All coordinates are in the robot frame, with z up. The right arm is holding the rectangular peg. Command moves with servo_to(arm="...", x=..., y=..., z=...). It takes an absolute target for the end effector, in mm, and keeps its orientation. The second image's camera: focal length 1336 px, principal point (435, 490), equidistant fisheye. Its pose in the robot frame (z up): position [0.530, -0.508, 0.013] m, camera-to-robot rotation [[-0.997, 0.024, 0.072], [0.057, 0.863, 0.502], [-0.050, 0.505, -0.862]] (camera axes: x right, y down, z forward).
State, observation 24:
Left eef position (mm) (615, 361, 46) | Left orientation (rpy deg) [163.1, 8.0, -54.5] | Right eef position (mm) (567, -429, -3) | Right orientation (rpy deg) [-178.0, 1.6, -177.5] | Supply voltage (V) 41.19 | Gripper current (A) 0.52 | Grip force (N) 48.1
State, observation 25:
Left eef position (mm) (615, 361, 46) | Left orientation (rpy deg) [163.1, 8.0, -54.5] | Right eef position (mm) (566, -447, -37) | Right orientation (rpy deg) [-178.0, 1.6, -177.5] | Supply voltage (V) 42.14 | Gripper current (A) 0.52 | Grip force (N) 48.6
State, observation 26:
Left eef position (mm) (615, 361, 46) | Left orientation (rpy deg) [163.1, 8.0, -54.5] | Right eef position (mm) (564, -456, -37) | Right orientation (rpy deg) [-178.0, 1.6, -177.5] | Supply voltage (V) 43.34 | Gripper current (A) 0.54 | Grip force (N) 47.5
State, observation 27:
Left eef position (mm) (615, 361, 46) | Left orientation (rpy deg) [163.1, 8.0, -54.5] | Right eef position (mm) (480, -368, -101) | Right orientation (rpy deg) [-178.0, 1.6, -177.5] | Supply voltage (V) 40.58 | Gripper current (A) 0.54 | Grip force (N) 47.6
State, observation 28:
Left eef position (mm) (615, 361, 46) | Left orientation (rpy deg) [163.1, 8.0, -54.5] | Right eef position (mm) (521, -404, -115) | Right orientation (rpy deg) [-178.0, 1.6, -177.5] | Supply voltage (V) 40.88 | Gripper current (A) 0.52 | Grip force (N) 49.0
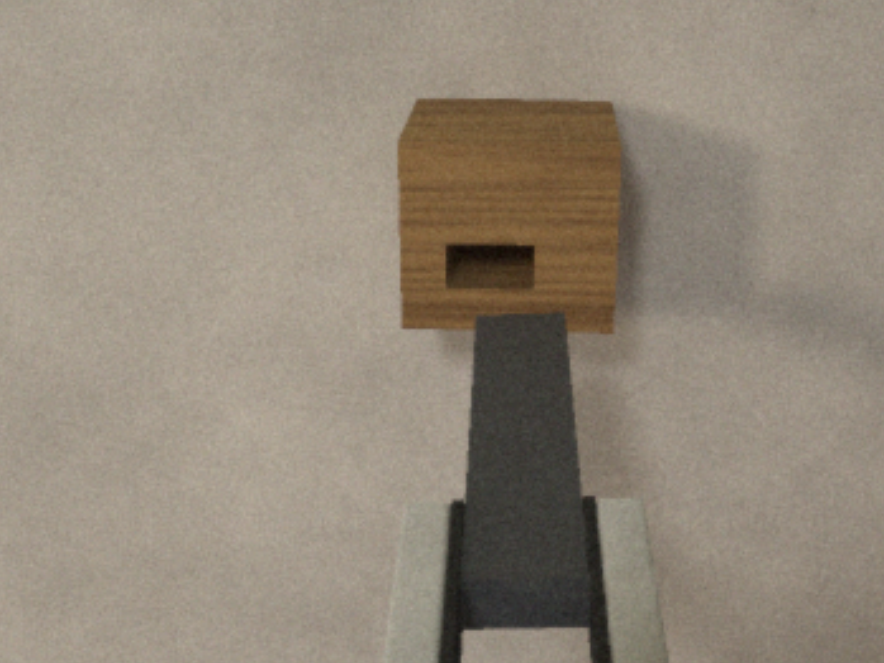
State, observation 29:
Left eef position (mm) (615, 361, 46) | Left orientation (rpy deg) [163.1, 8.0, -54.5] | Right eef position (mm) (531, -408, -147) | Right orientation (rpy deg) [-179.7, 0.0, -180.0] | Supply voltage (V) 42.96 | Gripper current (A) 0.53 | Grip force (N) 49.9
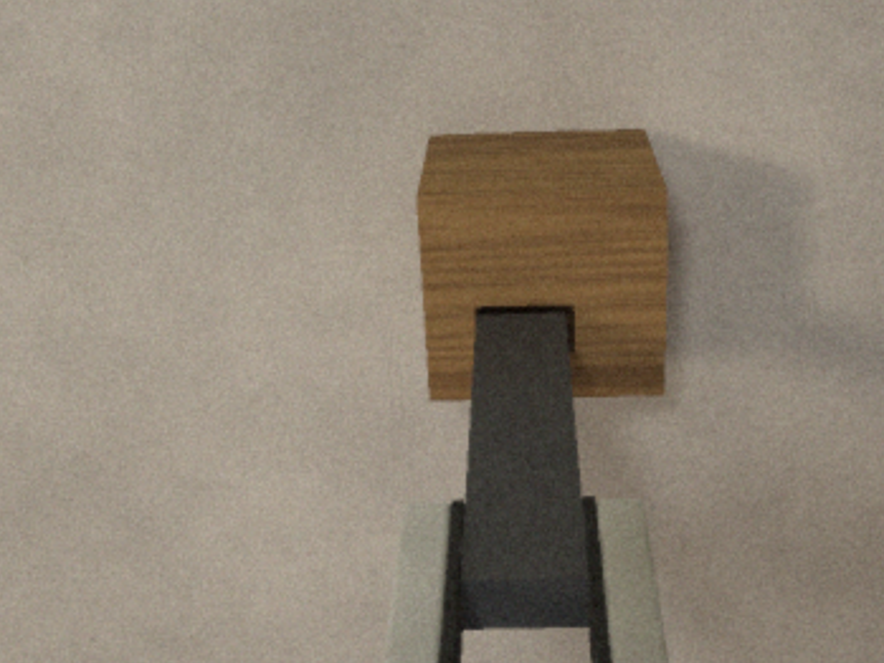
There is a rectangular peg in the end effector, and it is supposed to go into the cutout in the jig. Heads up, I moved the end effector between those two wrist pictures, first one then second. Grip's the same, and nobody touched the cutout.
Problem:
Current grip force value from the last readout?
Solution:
49.9 N
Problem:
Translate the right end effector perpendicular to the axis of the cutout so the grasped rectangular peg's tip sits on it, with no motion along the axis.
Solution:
servo_to(arm="right", x=530, y=-408, z=-147)
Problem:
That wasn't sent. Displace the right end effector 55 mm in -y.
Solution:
servo_to(arm="right", x=531, y=-463, z=-147)
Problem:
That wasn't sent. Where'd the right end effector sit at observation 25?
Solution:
(566, -447, -37)
